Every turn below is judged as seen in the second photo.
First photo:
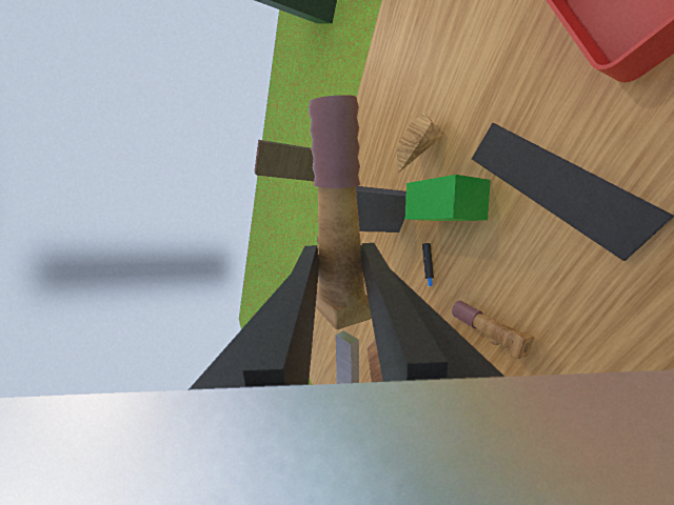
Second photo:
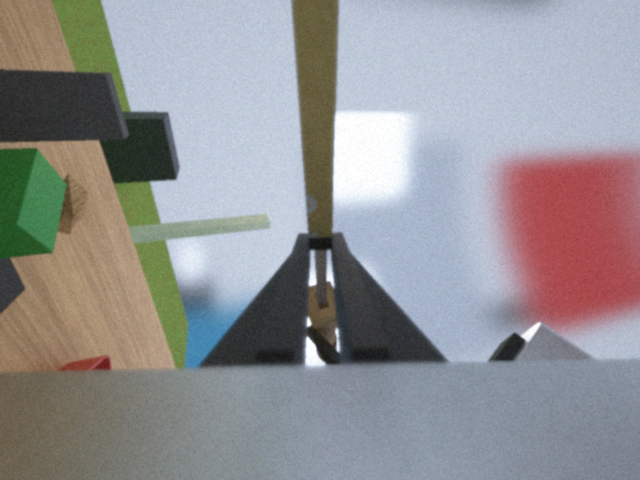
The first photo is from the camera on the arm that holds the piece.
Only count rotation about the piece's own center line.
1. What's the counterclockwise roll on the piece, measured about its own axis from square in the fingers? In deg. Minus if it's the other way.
-26.4

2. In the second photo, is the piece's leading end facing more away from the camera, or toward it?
Toward

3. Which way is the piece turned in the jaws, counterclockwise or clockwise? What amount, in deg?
26.4° clockwise
